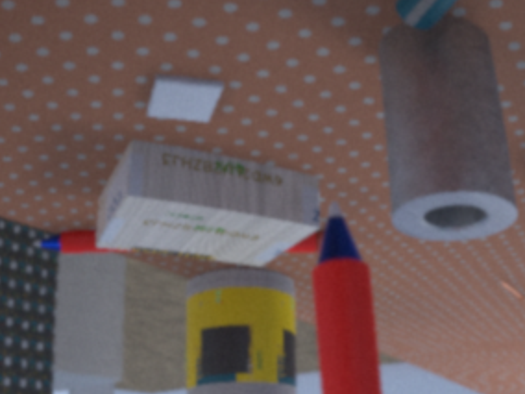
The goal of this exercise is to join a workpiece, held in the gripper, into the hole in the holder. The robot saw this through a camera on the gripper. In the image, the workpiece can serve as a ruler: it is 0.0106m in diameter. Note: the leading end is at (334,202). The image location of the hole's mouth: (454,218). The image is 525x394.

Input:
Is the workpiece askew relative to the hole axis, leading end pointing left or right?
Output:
Left

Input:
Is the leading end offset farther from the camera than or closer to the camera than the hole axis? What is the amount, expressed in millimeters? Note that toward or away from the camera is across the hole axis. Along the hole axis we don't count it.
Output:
Closer, 31.4 mm

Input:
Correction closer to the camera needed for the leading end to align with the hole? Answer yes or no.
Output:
No
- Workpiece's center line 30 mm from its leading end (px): (348,357)
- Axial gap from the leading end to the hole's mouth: 8.6 mm
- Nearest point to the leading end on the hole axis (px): (457,252)
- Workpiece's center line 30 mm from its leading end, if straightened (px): (339,357)
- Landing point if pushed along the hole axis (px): (332,162)
